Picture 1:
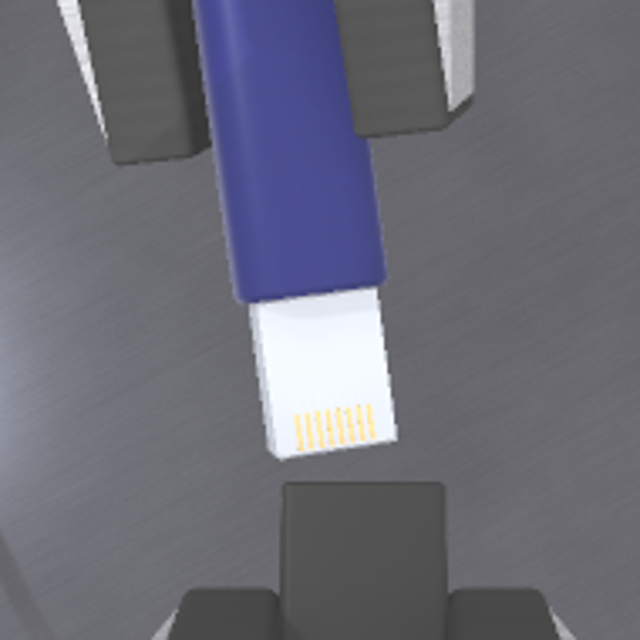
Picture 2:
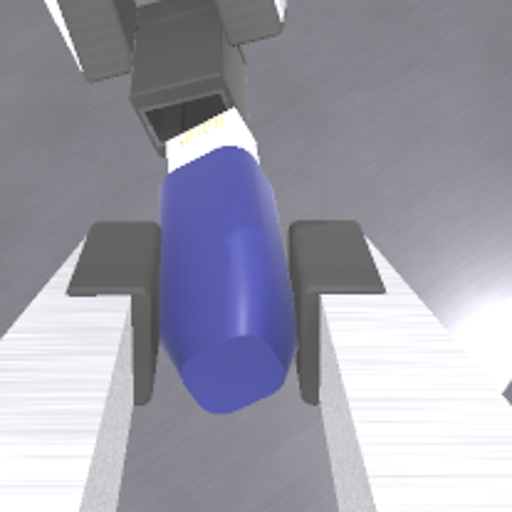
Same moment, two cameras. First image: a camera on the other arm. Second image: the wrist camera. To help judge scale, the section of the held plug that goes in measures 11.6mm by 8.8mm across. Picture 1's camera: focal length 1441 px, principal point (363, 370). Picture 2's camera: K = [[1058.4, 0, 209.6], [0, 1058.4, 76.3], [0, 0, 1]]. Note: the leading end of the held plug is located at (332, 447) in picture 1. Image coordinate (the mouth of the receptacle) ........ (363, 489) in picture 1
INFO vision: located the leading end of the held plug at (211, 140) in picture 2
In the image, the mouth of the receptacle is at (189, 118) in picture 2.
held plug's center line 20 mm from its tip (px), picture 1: (304, 243)
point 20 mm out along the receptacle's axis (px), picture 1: (363, 287)
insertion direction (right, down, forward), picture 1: [0.00, 0.98, -0.19]
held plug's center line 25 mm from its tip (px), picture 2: (219, 230)
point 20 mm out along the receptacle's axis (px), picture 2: (186, 216)
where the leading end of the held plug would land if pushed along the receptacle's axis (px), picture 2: (211, 120)
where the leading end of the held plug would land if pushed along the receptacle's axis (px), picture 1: (332, 491)

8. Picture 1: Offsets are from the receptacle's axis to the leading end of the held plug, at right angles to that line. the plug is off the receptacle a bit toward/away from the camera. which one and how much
away, 1.5 mm

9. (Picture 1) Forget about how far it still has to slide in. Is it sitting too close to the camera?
No

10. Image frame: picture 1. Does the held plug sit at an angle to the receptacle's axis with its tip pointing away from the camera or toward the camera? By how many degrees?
15° away

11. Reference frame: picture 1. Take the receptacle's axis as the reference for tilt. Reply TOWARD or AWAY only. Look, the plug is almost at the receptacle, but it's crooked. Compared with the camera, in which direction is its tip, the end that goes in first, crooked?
AWAY

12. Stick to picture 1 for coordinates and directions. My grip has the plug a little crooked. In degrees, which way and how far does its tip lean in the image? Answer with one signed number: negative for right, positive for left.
-8°

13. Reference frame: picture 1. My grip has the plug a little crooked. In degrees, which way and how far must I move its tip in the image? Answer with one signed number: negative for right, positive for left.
8°

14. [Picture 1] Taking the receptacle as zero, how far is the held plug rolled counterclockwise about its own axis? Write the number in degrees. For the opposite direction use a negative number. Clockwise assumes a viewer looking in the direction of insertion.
10

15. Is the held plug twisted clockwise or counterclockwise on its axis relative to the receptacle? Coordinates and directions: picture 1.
counterclockwise

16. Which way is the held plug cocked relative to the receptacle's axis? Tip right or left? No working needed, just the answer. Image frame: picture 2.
left

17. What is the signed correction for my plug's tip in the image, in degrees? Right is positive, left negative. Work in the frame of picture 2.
2°
